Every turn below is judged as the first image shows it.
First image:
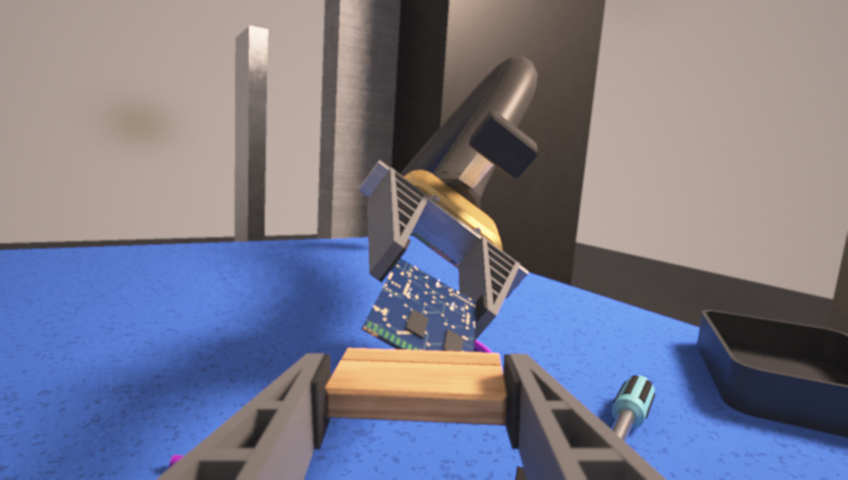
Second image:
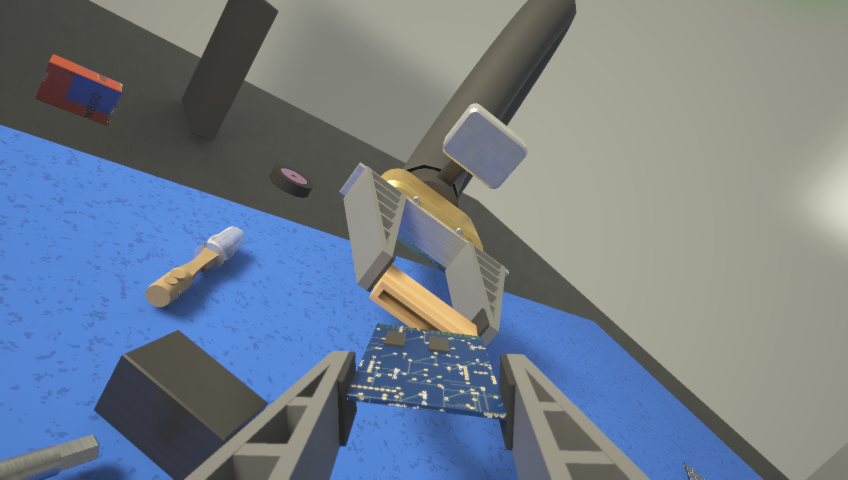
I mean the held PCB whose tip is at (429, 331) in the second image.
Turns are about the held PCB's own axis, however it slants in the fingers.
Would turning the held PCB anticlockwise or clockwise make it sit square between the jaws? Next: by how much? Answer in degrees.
6 degrees clockwise
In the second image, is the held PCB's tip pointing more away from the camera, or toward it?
away
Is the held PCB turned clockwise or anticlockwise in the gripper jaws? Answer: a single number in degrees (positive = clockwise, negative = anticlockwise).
-6
